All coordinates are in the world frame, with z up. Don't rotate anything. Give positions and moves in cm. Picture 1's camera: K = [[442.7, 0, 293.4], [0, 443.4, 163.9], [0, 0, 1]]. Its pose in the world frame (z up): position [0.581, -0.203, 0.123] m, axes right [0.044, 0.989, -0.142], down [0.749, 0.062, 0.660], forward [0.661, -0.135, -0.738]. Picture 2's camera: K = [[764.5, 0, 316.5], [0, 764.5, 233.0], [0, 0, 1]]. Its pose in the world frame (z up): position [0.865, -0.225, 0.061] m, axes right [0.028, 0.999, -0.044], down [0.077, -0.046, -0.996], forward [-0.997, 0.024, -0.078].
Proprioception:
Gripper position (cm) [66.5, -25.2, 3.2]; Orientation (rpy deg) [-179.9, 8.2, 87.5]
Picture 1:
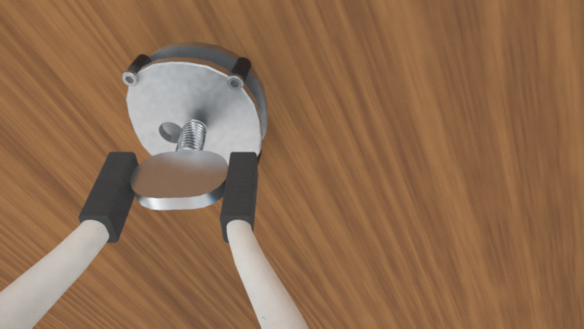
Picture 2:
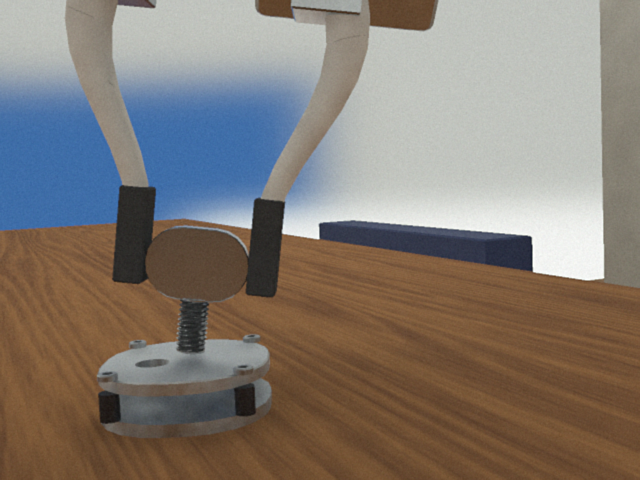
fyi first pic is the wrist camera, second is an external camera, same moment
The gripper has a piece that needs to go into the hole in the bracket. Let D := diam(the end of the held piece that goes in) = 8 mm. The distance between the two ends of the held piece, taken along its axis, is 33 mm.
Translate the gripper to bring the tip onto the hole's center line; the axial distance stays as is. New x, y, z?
[66.9, -26.1, 3.2]
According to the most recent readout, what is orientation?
[-179.9, 8.2, 87.5]
